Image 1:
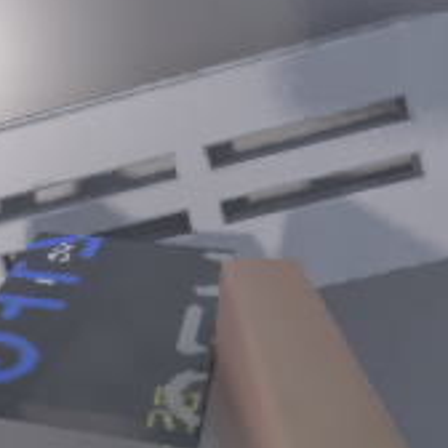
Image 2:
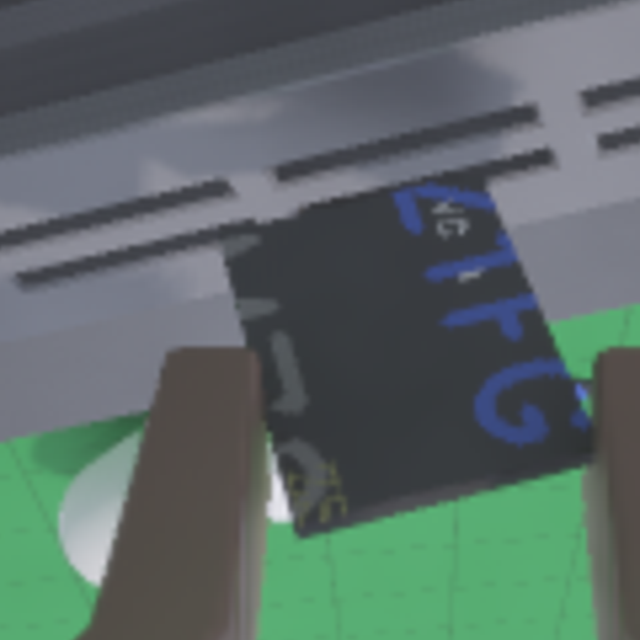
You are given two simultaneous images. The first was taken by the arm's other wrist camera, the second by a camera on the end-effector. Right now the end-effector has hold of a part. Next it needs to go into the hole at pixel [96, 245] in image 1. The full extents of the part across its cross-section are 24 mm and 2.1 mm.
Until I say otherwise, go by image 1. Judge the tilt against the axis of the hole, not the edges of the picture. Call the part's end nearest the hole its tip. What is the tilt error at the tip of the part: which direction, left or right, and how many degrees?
Right, 10°
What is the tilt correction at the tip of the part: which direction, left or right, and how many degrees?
Left, 10°
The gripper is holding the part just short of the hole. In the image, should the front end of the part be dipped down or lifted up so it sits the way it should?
down
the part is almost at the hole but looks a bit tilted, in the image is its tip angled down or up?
its tip is angled up.
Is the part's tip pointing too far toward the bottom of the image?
No
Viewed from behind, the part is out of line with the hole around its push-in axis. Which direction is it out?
Clockwise
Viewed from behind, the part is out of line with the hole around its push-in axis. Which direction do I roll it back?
Counterclockwise
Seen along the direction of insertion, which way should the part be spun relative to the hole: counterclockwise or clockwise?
It should be spun counterclockwise.
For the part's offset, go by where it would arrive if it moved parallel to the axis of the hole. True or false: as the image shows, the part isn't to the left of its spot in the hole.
True
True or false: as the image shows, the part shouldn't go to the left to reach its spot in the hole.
False
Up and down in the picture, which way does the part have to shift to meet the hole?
Down
